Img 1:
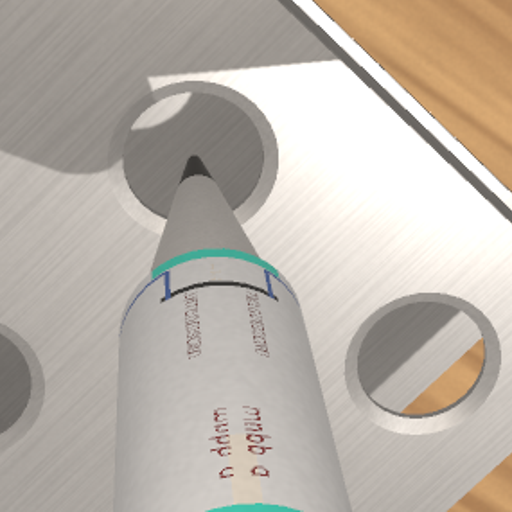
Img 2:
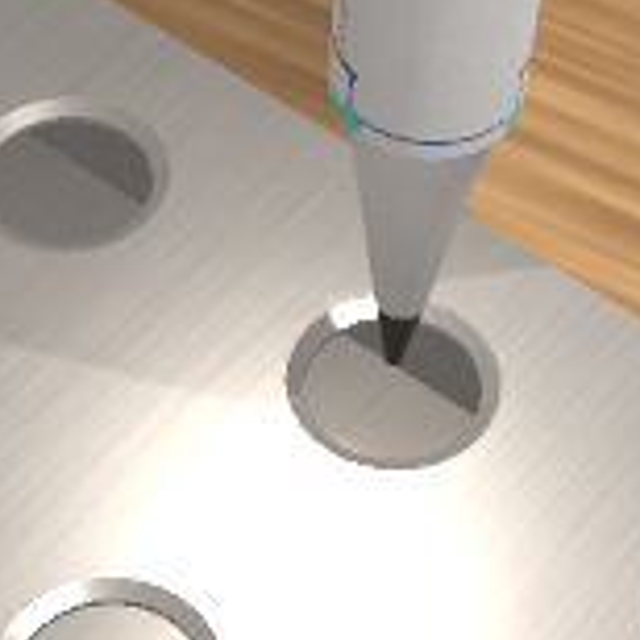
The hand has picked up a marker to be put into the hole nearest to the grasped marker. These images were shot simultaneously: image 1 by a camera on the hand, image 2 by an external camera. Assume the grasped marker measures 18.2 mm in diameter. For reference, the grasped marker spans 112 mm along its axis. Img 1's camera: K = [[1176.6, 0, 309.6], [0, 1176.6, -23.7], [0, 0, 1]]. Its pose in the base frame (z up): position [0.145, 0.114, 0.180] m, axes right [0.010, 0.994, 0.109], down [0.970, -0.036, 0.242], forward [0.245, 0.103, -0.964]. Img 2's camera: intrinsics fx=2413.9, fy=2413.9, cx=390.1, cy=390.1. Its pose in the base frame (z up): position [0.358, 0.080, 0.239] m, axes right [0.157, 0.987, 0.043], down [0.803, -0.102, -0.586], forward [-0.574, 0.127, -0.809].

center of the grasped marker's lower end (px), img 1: [194, 161]
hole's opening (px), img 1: [193, 161]
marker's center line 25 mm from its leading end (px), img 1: [203, 248]
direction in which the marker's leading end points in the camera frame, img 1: [-0.14, -0.25, 0.96]
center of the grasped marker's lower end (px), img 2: [393, 359]
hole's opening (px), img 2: [393, 380]
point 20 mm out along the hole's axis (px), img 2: [402, 263]
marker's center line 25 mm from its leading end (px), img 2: [411, 208]
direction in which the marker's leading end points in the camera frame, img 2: [-0.07, 0.59, 0.81]
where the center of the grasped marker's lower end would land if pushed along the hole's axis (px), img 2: [392, 372]
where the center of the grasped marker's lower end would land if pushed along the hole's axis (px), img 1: [193, 154]

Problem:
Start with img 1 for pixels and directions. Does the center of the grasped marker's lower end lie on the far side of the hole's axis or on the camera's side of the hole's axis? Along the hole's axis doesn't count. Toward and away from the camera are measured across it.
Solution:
camera's side

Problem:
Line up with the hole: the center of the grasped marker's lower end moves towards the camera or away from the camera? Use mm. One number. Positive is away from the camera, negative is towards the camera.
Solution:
1

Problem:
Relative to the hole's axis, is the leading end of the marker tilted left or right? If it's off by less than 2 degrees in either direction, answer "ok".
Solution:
ok

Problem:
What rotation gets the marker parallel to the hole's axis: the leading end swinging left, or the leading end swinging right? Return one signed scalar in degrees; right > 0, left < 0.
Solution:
2

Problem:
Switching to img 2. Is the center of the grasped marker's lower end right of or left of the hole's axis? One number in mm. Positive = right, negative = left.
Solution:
0
